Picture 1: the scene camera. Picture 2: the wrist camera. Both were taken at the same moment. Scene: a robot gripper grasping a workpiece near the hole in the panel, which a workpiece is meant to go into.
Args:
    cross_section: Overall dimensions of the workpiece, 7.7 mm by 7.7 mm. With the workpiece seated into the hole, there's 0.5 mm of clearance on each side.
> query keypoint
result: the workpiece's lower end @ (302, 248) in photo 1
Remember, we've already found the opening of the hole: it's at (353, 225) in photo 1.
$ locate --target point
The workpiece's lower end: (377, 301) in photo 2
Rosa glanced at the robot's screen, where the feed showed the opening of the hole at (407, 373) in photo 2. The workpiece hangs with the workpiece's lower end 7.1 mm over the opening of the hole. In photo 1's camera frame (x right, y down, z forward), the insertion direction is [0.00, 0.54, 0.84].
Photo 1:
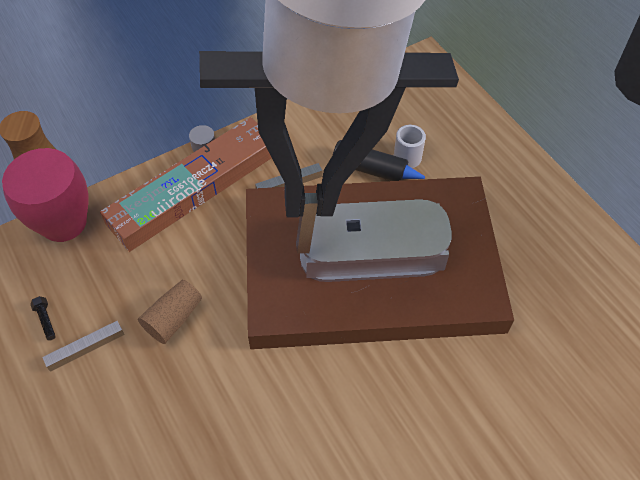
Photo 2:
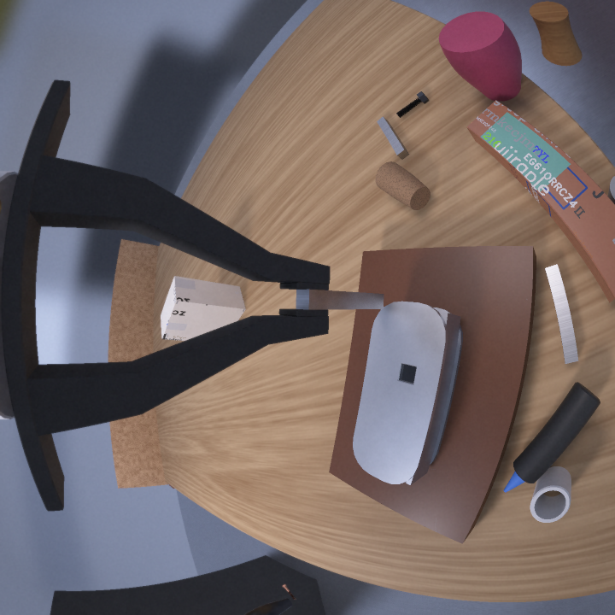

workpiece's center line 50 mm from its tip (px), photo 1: (310, 199)
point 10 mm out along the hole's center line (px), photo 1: (354, 216)
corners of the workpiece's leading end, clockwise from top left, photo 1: (295, 243), (308, 243), (309, 253), (297, 253)
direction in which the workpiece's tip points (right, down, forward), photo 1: [-0.11, 0.57, 0.81]
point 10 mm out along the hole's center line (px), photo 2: (396, 375)
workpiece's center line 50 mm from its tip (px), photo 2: (303, 299)
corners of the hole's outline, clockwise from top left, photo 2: (401, 363), (416, 366), (413, 384), (398, 380)
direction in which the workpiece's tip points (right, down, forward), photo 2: [0.75, 0.00, 0.67]
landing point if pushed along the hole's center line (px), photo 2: (385, 303)
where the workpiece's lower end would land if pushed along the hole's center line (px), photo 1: (302, 254)
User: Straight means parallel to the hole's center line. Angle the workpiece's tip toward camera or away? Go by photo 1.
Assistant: away
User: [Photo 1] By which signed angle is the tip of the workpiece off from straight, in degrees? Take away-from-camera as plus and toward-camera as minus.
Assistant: -3°
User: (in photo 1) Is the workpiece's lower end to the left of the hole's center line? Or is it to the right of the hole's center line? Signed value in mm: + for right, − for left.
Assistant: -32.1
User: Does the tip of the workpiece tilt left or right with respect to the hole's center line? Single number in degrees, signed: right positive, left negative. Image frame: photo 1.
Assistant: -6
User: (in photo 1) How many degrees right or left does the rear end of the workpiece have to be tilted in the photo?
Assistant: 6° left.
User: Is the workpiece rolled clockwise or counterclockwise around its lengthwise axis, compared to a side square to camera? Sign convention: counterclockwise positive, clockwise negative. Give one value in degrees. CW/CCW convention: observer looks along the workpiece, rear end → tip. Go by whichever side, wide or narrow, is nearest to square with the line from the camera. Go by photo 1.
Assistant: 13
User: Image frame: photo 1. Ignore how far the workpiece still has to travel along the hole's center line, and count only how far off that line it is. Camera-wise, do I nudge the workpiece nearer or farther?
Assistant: farther
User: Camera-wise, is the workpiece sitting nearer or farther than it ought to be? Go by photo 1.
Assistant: nearer
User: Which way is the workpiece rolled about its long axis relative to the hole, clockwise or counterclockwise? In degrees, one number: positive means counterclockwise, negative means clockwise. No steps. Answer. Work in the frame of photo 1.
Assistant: 3
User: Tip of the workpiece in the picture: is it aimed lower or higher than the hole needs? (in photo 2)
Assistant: higher
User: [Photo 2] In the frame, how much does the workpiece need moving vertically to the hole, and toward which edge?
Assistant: 35.8 mm, toward the bottom edge
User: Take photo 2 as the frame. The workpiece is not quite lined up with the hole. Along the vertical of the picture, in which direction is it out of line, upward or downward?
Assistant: Upward
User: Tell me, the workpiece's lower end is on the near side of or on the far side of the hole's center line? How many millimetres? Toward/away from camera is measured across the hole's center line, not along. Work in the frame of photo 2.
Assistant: far side, 16.3 mm
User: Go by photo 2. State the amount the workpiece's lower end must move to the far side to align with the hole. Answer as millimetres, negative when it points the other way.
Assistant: -16.3
